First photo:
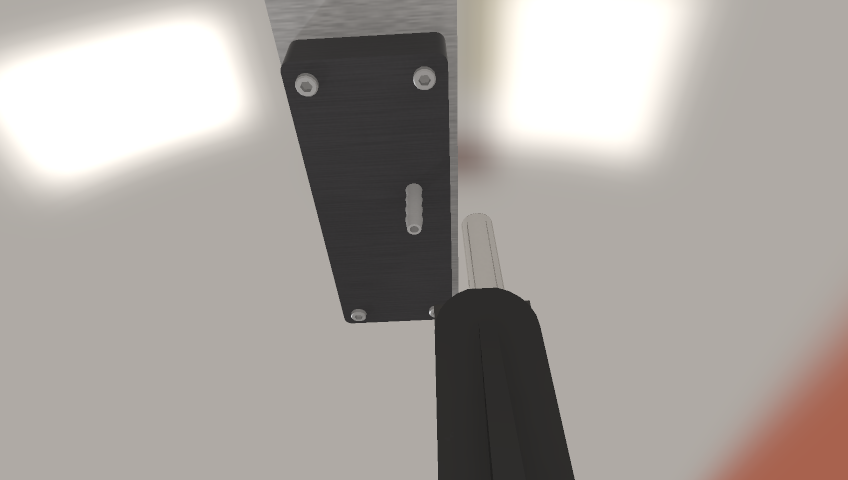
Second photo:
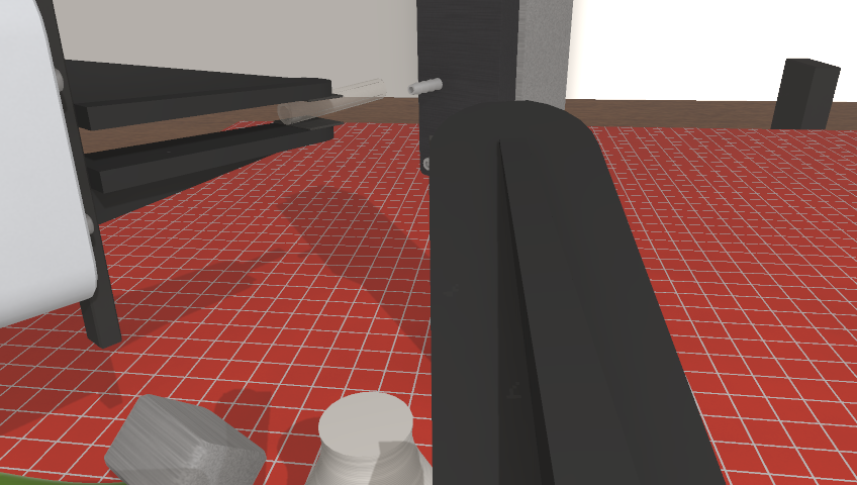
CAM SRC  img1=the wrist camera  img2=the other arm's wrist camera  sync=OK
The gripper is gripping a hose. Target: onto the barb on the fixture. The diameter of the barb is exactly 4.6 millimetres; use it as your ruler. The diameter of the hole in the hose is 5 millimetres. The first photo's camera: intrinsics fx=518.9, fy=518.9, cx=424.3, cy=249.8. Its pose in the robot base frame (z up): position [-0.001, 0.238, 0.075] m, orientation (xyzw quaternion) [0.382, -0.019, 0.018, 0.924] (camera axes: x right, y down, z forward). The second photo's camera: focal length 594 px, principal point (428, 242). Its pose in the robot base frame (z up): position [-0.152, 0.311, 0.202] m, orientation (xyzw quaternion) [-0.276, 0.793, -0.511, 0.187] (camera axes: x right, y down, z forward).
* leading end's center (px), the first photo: (476, 224)
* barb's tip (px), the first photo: (414, 229)
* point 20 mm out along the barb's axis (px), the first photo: (414, 289)
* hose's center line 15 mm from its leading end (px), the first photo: (483, 266)
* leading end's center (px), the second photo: (379, 88)
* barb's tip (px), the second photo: (411, 89)
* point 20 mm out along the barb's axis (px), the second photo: (373, 98)
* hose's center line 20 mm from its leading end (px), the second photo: (341, 98)
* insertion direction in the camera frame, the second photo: [0.63, -0.33, 0.71]
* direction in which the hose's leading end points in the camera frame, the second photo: [0.63, -0.36, 0.69]
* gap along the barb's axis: 0.3 mm
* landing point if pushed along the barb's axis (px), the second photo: (380, 88)
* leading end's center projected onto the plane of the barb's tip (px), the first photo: (476, 223)
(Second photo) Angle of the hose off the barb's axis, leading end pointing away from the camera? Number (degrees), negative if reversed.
-1
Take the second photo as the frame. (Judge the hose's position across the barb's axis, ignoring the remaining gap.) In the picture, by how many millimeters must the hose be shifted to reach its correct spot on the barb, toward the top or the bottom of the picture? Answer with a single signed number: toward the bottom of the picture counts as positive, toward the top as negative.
+2.9 mm
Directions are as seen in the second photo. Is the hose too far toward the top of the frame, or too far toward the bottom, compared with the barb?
Too far toward the top
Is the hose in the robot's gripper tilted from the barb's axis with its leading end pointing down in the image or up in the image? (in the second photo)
up
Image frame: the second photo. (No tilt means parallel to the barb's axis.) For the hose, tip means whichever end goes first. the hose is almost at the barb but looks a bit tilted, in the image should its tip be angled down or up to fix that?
its tip should be angled down.
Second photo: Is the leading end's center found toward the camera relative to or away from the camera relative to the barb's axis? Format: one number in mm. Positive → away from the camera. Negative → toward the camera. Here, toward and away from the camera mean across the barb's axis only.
15.5
